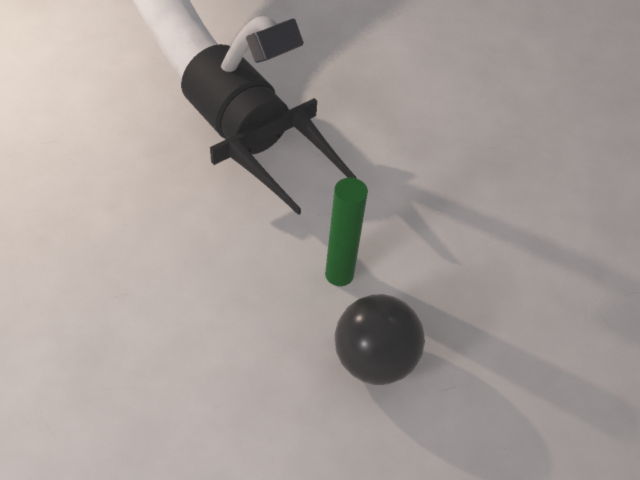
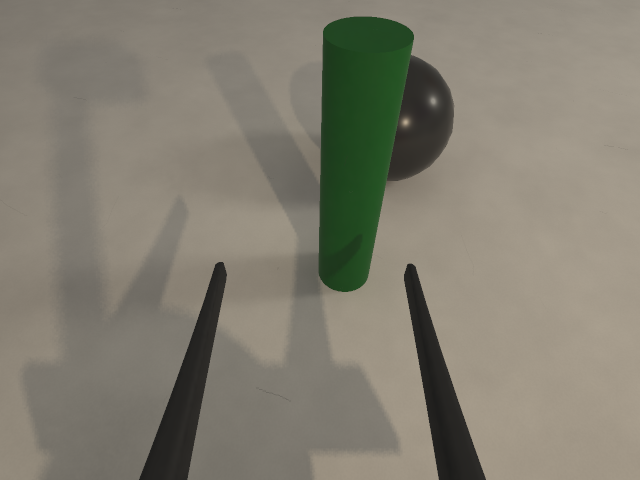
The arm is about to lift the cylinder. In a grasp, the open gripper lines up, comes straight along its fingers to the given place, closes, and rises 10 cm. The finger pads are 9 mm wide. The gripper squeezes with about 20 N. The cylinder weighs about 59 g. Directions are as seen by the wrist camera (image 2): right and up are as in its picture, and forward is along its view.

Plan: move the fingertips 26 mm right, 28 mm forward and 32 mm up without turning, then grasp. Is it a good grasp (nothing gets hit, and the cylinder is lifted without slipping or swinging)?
Yes

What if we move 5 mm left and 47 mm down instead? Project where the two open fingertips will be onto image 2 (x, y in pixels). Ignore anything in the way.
(211, 406) and (392, 407)

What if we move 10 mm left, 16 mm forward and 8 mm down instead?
(209, 285) and (369, 286)
